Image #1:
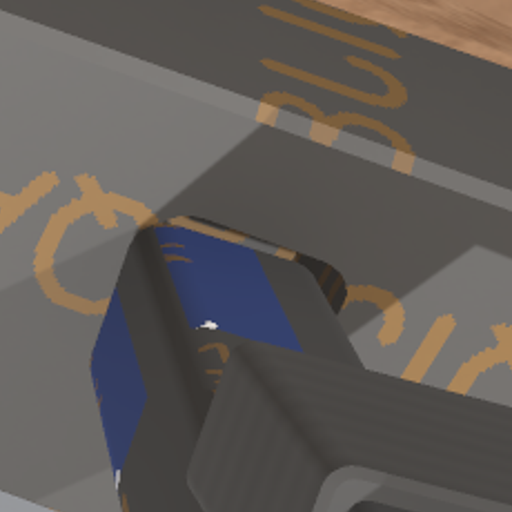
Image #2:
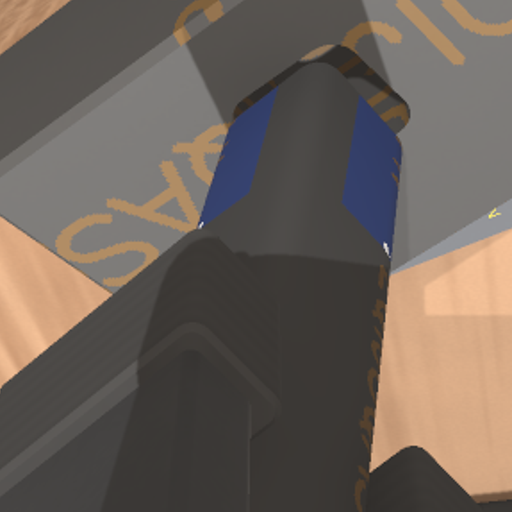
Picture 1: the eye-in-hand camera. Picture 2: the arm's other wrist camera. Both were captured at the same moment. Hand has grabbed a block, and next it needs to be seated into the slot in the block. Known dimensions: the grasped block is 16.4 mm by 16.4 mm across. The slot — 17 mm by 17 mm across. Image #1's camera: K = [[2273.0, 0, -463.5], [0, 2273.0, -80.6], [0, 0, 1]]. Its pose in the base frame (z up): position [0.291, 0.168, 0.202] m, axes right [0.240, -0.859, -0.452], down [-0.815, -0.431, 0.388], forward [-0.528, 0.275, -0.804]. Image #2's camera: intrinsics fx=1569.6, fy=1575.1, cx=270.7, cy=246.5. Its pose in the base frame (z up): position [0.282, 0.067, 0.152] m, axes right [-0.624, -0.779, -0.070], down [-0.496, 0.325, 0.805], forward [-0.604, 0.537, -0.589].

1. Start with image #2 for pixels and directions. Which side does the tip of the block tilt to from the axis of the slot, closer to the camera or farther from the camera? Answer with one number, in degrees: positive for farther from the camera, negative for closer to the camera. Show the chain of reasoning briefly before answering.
Tip at (315,140)
30 mm back along its center line: (287,273)
If it were straight, that would be at (351,334)
The difference has a component of 57.8 px closer to the camera
At about 6.52 px/mm, that's 57.8 / 6.52 = 8.9 mm
Its back end leans asin(8.9 / 30) = 17° that way, so its tip points farther from the camera
Final answer: 17
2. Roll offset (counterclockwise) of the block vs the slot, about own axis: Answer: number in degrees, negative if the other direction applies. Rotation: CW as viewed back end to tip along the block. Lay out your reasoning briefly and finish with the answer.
Across its tip, its midline runs from (272,94) to (356,186)
Matched to the slot, that would run from (275,92) to (354,187)
So it's rolled about 3° counterclockwise
Final answer: 3
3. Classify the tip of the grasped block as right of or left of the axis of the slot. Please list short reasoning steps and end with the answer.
Tip at (315,140), slot at (322,116)
Gap along the axis ≈ 2.8 mm
Pushed straight in, it lands at (312,125)
Its miss has a component of 11.6 px left
Scale that way ≈ 8.48 px/mm
Offset = 11.6 / 8.48 = 1.4 mm
Final answer: Left
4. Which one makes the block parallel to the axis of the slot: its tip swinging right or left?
Left
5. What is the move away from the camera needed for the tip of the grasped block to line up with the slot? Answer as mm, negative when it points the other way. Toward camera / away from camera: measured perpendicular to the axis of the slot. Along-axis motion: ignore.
-1.1
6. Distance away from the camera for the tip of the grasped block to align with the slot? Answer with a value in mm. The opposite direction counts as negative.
-1.1
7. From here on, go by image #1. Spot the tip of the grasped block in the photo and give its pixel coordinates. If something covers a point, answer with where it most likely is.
(202,328)
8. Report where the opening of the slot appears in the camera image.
(223,312)
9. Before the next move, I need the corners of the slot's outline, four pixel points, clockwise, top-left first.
(166,204), (361,274), (277,416), (92,348)
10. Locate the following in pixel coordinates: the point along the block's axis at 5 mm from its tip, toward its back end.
(210,348)
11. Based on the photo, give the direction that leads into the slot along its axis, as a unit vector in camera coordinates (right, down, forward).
[0.25, -0.47, 0.84]
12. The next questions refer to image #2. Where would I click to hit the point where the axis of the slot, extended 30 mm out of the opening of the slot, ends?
(358,304)
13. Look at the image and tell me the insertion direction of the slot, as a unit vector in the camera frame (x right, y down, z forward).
[-0.11, -0.71, 0.69]
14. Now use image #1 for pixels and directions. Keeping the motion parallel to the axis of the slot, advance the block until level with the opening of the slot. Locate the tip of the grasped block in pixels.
(202,307)
